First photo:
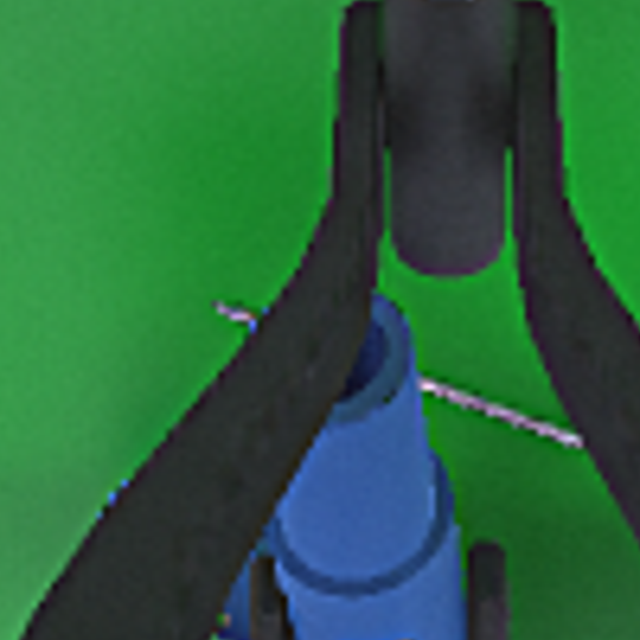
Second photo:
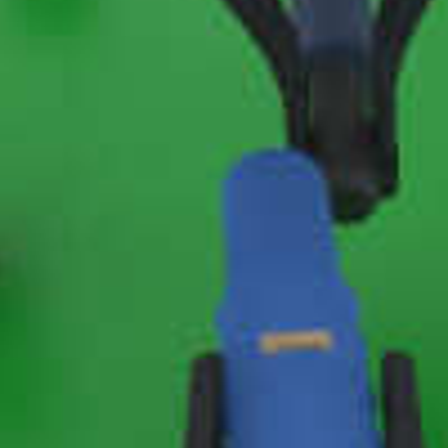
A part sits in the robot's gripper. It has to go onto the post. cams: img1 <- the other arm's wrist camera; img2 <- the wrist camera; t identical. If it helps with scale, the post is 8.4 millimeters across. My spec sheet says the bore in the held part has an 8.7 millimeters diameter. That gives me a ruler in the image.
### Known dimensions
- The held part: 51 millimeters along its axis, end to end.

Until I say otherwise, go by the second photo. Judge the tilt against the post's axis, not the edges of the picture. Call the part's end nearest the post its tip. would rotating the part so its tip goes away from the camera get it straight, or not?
yes

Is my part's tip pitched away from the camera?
No.

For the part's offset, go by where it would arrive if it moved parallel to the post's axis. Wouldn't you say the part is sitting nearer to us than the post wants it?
Yes

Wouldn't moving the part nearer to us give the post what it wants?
No

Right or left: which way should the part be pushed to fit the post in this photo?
It should be pushed to the right.

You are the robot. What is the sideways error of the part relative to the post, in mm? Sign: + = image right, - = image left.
-9 mm

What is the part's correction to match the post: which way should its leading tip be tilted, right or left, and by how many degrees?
Right, 3.7 degrees
